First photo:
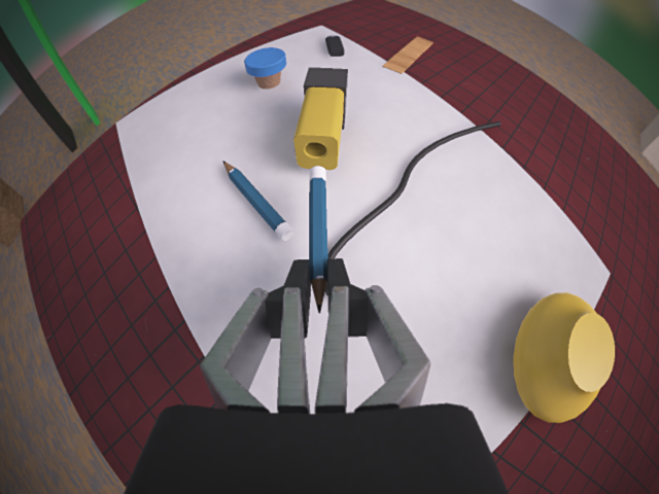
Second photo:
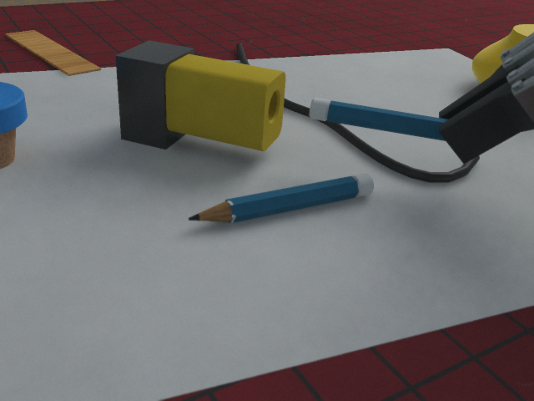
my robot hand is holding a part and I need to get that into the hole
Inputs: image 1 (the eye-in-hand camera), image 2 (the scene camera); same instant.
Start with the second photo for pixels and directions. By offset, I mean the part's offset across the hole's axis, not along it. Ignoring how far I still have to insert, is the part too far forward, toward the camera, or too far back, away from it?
It's too far back.
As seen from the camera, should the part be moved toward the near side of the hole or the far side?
near
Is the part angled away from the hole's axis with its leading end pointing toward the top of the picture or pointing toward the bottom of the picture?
down
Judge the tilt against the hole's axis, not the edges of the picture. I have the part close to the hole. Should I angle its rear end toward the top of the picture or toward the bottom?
Bottom
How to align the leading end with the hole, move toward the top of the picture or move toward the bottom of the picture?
down
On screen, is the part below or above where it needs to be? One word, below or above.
above
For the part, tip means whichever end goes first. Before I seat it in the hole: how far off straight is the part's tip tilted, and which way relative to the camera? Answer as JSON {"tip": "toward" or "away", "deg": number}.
{"tip": "toward", "deg": 7}
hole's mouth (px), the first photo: (315, 150)
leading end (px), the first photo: (317, 170)
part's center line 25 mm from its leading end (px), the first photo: (317, 202)
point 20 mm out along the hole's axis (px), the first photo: (311, 173)
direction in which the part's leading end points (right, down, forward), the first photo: [-0.04, -0.92, 0.40]
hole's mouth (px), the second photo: (274, 106)
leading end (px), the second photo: (311, 108)
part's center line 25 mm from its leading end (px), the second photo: (360, 116)
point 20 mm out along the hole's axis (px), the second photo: (311, 114)
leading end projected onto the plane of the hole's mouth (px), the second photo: (277, 101)
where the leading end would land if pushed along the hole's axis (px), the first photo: (320, 149)
